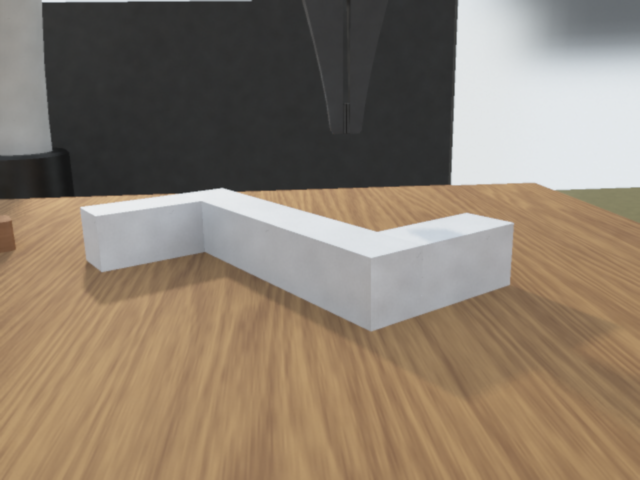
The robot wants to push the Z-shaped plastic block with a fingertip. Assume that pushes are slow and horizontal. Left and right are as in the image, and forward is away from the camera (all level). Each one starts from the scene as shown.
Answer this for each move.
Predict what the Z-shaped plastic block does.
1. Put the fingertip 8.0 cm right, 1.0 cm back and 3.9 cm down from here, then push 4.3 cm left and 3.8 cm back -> It slides, and turns clockwise by about 10° (seen from above).
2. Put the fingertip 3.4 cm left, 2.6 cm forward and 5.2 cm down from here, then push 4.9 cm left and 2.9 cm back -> It slides, and turns counterclockwise by about 25° (seen from above).
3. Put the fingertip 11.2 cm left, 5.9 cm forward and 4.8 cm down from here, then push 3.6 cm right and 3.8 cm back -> It slides along with almost no turn.
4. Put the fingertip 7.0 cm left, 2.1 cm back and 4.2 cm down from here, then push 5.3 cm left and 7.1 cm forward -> It slides, and turns clockwise by about 10° (seen from above).
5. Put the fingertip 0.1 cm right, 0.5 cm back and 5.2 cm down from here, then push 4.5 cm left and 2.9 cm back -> It slides along with almost no turn.
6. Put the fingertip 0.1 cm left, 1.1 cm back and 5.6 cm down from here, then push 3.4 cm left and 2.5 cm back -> It slides, and turns clockwise by about 10° (seen from above).
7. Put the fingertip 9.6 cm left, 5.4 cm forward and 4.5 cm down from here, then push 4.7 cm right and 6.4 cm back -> It slides along with almost no turn.
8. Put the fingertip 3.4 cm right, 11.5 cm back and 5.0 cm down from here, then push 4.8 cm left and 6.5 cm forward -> It slides along with almost no turn.
